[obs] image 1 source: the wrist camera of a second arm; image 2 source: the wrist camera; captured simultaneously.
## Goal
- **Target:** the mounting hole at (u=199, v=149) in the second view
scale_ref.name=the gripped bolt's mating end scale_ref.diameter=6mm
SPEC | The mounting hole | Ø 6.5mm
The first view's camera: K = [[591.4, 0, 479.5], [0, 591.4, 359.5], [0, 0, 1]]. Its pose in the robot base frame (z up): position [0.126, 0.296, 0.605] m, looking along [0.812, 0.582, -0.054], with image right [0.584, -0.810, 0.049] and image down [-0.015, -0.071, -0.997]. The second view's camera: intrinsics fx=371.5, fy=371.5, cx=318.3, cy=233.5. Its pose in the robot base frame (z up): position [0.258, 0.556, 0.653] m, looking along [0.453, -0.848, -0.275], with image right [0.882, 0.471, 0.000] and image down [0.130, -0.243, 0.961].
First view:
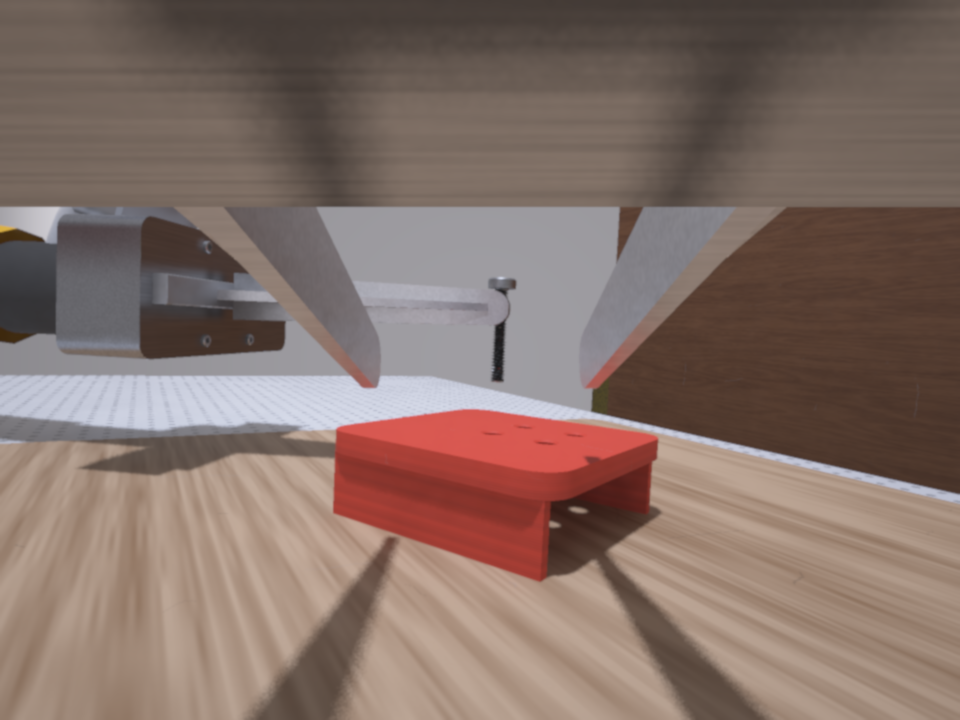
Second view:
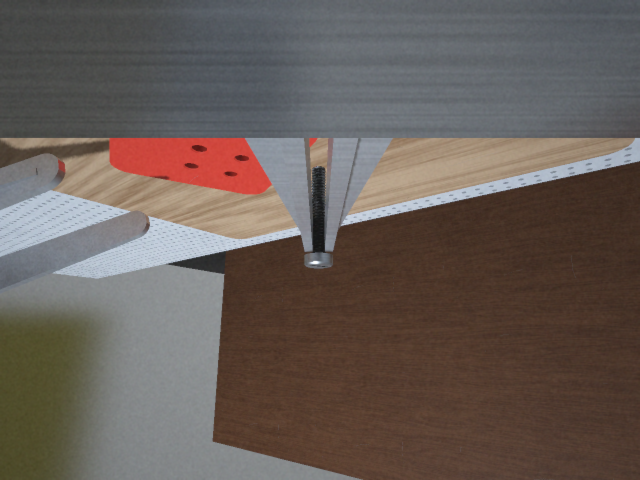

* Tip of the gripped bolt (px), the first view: [497, 381]
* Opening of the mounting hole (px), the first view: [492, 432]
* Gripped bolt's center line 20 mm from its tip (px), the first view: [499, 332]
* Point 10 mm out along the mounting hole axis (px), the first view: [494, 401]
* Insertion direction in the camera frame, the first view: [-0.05, 1.00, 0.05]
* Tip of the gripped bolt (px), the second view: [318, 168]
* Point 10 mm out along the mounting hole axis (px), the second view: [197, 170]
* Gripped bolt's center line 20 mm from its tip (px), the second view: [318, 213]
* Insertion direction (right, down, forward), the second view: [0.00, -0.96, 0.27]
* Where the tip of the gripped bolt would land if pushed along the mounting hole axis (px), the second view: [318, 144]
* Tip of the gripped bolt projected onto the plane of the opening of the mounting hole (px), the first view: [495, 410]
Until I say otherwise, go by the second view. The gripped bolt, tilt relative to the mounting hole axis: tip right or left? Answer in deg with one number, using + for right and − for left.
0
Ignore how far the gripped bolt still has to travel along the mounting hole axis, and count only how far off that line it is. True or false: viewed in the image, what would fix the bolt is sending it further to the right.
False
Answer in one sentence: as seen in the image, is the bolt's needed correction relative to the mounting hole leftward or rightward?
Its needed correction is leftward.
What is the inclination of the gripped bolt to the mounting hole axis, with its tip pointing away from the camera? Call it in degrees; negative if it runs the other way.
0
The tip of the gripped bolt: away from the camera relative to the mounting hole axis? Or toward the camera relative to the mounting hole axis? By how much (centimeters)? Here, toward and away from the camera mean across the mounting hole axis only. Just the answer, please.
1.4 cm toward
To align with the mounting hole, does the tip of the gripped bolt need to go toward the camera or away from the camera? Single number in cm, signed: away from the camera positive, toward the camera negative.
+1.4
